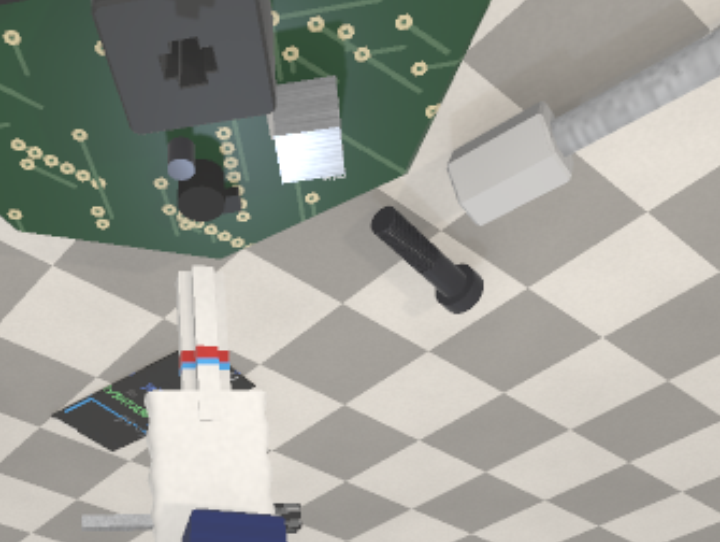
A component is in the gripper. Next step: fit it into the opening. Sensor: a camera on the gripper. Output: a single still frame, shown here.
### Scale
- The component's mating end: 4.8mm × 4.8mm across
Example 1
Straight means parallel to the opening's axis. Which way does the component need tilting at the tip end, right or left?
Right

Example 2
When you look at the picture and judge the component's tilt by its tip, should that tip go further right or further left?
The tip should go further right.

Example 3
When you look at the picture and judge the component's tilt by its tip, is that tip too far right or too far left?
The tip is too far left.

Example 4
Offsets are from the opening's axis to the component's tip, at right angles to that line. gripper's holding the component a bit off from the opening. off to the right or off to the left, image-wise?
to the right

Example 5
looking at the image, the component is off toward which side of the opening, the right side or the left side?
the right side

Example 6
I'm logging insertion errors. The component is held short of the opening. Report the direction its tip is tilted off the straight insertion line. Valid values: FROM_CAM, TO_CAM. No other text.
TO_CAM

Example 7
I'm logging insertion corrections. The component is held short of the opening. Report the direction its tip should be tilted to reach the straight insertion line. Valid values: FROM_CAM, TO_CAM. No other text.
FROM_CAM

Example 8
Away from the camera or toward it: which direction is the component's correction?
Toward the camera.

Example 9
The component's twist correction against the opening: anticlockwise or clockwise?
The twist correction is anticlockwise.
